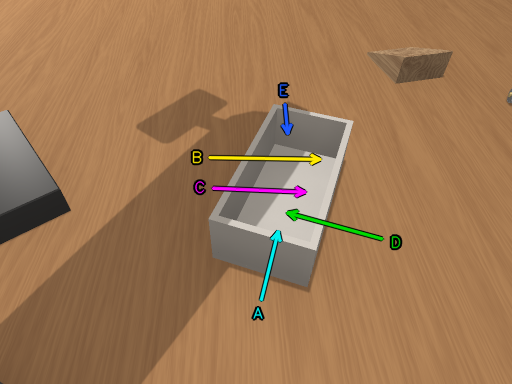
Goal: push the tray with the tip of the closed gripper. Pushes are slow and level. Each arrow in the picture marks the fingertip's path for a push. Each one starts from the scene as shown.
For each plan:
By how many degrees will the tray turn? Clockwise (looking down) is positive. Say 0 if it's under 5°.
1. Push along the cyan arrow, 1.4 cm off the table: 0
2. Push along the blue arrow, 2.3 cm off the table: 0
